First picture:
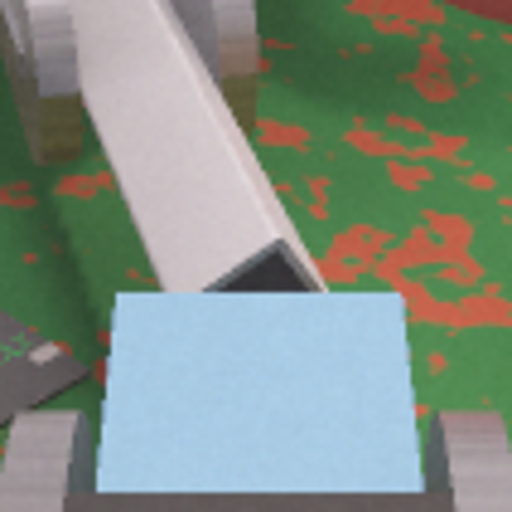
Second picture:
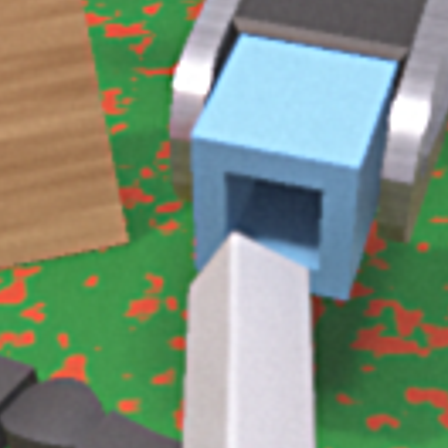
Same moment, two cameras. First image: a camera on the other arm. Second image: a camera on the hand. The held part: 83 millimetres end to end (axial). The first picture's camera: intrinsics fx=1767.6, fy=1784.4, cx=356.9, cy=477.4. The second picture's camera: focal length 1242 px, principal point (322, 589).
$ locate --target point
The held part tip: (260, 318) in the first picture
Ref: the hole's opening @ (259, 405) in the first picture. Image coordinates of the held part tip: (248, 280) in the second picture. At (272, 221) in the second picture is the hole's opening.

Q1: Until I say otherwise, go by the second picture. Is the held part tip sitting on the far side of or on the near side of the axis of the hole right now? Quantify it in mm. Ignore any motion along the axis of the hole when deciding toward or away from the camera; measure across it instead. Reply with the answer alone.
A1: far side, 0.1 mm
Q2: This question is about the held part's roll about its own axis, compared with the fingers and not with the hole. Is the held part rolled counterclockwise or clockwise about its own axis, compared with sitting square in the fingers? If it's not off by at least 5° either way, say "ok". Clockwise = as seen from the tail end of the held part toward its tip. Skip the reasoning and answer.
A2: clockwise
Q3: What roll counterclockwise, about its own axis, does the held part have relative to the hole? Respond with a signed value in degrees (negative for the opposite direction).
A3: -32
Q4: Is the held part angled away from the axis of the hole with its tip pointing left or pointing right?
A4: left
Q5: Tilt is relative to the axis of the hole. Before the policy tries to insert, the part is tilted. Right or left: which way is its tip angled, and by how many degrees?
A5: Left, 15 degrees
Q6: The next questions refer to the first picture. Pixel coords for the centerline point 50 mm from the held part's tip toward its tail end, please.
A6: (124, 37)
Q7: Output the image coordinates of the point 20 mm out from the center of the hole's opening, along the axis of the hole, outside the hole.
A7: (259, 248)
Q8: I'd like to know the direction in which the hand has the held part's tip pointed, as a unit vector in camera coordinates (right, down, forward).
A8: [0.30, 0.60, -0.74]
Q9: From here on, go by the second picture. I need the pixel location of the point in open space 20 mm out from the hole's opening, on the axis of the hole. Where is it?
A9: (225, 337)
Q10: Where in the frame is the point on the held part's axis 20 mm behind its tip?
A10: (248, 416)
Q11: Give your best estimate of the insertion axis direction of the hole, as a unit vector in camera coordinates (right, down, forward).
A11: [0.23, -0.79, 0.57]
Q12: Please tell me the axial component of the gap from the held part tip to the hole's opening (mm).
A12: 10.6 mm
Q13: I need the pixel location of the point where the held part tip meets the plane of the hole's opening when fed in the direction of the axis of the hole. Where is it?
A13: (272, 222)
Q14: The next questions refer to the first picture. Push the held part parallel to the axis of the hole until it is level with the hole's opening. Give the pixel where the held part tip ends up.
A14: (260, 406)
